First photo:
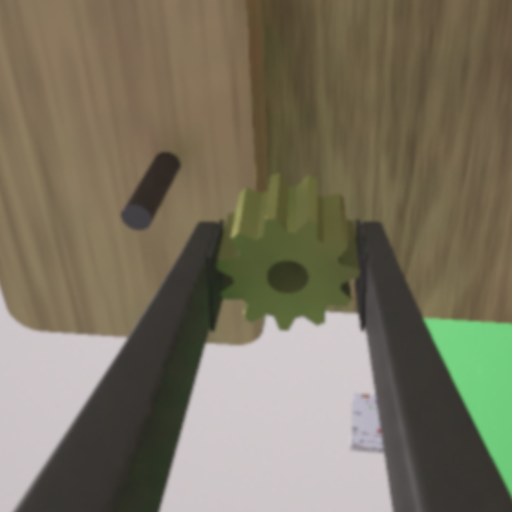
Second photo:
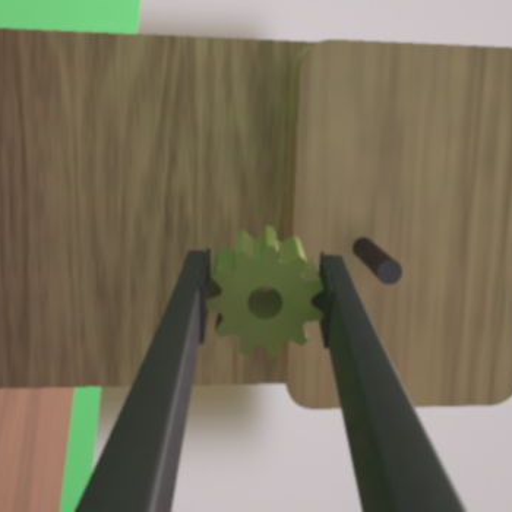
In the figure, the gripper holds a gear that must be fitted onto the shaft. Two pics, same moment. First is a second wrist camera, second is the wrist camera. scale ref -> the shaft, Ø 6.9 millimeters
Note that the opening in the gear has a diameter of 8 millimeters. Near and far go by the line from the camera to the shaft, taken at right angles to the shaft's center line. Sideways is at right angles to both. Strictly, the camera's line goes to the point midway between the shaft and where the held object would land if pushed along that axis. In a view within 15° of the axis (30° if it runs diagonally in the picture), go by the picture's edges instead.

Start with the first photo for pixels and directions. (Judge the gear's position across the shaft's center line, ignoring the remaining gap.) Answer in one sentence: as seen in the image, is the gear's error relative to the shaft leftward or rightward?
Its error is rightward.
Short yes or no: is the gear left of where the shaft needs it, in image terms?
No
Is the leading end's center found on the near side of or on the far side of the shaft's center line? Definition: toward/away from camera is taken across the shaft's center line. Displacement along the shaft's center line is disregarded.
near side
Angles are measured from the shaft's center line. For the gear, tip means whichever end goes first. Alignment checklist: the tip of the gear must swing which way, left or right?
right
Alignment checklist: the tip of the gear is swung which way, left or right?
left
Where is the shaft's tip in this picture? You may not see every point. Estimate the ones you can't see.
[136, 217]
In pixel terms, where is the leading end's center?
[290, 228]
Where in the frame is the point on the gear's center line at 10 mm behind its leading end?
[288, 258]
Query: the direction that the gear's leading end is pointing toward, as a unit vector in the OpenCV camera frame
[0.00, -0.44, 0.90]
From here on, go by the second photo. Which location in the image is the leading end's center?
[263, 276]
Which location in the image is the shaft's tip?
[389, 272]
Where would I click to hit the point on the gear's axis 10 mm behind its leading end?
[264, 292]
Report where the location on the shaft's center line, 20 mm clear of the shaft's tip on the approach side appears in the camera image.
[422, 302]
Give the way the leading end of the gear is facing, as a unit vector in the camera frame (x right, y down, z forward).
[0.01, -0.15, 0.99]
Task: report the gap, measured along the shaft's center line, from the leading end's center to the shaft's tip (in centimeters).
0.15
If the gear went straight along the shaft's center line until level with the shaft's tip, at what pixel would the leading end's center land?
[263, 274]
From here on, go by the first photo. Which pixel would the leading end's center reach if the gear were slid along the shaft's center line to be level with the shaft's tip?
[291, 223]
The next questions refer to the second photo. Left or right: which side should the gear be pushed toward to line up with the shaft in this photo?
right
